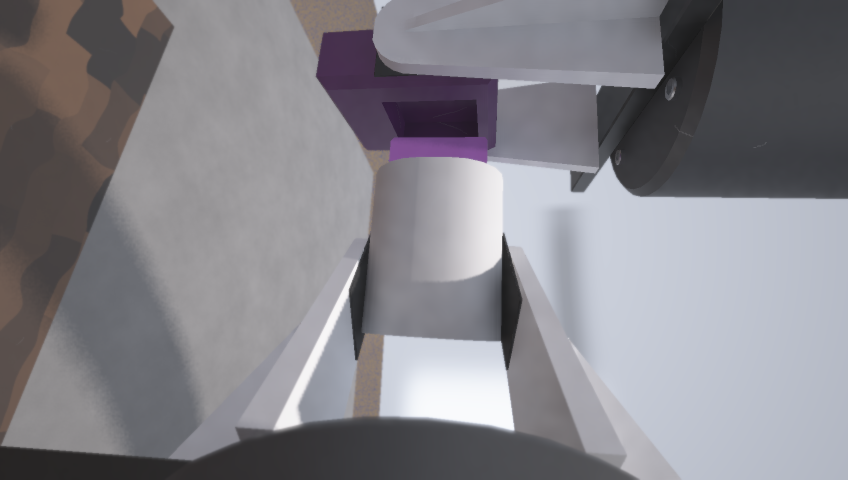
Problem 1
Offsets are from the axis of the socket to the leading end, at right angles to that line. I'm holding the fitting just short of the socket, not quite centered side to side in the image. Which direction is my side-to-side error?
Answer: Rightward.
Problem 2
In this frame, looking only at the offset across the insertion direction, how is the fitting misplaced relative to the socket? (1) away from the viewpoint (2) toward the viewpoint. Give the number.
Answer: 2
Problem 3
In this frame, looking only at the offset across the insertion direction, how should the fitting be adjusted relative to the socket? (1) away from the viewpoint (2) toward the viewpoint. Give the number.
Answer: 1
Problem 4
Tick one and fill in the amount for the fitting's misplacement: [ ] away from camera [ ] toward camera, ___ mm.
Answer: Toward camera, 1 mm
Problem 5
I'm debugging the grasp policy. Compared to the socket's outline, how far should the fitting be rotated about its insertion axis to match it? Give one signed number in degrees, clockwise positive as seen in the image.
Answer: -3°
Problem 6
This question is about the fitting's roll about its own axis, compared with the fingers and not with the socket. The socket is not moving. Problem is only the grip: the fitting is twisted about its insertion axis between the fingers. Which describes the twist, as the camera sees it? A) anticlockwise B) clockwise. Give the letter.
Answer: A
